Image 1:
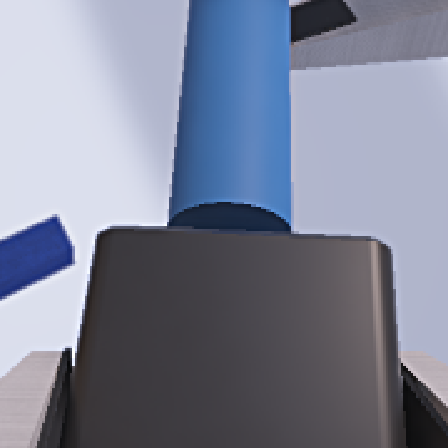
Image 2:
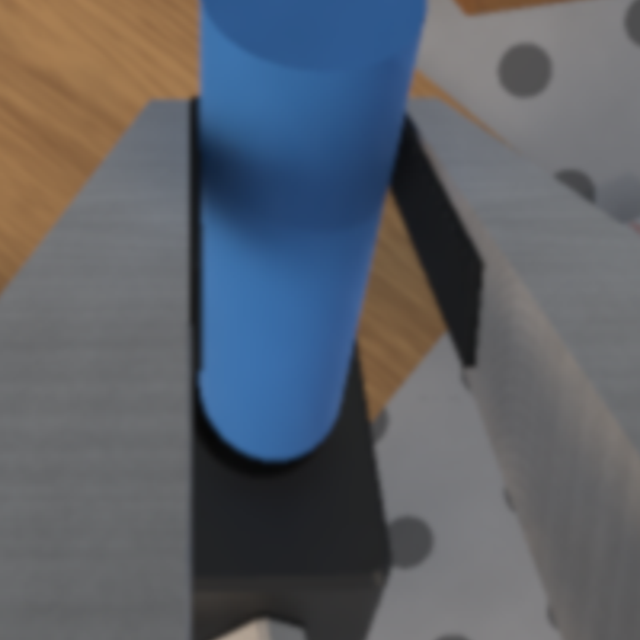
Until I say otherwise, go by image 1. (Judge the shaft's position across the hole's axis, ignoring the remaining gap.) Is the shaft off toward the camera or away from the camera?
away from the camera
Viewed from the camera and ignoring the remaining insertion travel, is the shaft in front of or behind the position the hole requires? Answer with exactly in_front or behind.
behind
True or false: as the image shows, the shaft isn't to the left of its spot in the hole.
True
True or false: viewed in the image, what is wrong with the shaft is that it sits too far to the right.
True
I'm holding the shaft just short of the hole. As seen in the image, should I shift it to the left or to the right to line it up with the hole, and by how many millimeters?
To the left, 2.1 mm
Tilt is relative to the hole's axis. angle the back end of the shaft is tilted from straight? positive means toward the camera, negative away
-2°
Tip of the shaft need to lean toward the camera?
No
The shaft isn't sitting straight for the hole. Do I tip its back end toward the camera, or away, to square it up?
Toward
